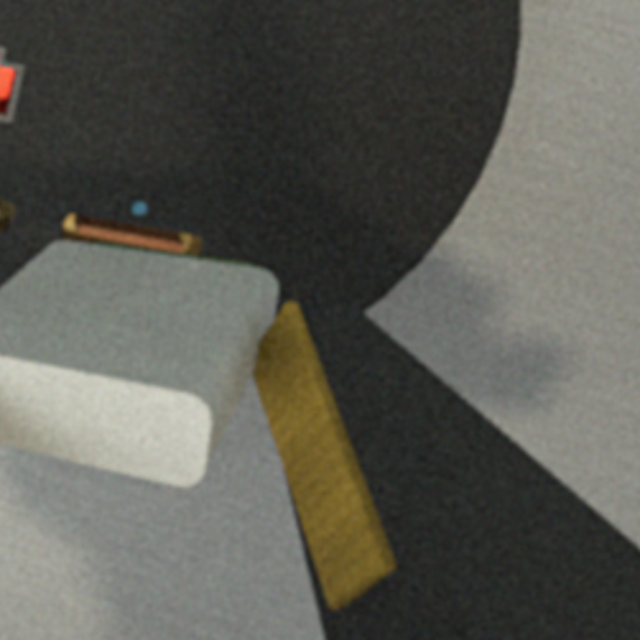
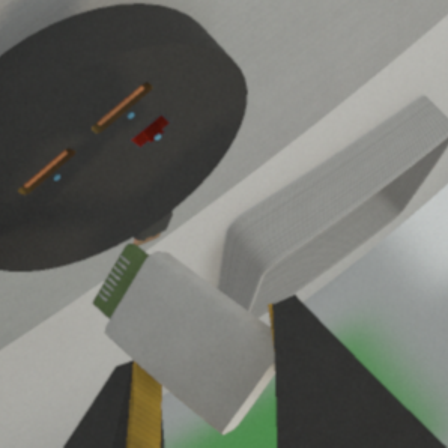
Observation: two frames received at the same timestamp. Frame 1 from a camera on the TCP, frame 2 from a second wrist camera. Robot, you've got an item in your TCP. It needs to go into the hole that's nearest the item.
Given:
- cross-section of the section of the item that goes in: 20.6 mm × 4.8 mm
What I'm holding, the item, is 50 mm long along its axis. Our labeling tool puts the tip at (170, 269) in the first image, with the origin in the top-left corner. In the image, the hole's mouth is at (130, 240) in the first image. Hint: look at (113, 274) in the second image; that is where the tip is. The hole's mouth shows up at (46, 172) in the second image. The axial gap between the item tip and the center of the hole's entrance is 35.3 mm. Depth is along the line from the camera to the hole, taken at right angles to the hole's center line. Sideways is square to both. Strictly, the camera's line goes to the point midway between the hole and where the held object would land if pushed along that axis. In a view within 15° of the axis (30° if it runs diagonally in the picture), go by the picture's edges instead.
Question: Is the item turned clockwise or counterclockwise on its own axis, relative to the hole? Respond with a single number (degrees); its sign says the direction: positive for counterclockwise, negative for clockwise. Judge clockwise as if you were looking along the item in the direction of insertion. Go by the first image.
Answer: 8

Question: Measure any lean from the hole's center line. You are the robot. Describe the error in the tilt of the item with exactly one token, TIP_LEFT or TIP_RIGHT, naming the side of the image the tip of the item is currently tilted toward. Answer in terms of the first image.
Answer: TIP_RIGHT

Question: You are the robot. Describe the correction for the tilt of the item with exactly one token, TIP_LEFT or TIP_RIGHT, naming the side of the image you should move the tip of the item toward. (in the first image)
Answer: TIP_LEFT

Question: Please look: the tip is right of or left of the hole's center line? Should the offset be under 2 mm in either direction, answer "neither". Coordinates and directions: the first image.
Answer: Right

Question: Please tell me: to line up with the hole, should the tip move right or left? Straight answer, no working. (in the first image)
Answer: Left

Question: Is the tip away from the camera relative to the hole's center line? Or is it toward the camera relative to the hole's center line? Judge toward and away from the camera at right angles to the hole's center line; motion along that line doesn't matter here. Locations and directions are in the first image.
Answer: Toward
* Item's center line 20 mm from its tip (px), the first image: (132, 316)
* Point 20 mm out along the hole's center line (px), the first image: (145, 276)
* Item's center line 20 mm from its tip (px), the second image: (166, 318)
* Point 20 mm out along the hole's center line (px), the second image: (76, 226)
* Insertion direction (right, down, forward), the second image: [-0.54, -0.66, 0.52]
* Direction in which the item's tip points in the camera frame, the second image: [-0.73, -0.39, 0.57]
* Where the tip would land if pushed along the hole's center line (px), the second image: (57, 177)
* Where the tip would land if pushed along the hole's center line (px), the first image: (140, 205)

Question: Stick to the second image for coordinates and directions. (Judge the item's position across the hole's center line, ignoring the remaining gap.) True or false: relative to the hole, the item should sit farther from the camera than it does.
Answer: False

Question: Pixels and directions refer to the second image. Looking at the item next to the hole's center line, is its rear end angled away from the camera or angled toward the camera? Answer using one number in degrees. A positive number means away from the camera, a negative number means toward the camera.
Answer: -11

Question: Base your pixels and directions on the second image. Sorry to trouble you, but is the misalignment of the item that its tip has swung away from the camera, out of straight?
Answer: Yes
